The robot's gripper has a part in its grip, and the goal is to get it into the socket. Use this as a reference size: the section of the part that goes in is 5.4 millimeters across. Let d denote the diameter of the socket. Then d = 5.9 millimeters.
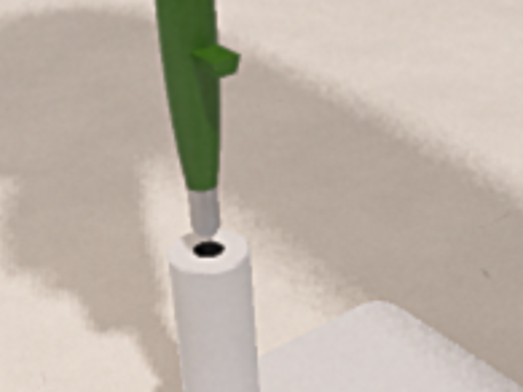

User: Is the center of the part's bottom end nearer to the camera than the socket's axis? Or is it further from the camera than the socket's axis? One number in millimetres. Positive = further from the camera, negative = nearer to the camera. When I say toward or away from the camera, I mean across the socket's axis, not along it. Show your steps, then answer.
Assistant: Tip at [206, 232], socket at [208, 249]
Gap along the axis ≈ 5.2 mm
Pushed straight in, it lands at [208, 257]
Its miss has a component of 7.7 px nearer to the camera
Scale that way ≈ 2.96 px/mm
Offset = 7.7 / 2.96 = 2.6 mm
So: -2.6
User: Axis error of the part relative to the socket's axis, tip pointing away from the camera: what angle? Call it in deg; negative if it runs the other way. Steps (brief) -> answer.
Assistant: Tip at [206, 232]
30 mm back along its center line: [192, 75]
If it were straight, that would be at [191, 75]
The difference has a component of 0.8 px nearer to the camera
At about 2.44 px/mm, that's 0.8 / 2.44 = 0.3 mm
Its rear end leans asin(0.3 / 30) = 1° that way, so its tip points further from the camera
So: 1
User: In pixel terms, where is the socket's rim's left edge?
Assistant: [192, 250]
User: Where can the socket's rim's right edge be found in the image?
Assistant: [224, 248]
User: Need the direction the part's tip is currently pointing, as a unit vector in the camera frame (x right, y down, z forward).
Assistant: [0.02, 0.83, 0.56]
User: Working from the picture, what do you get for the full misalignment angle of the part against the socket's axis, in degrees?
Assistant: 1
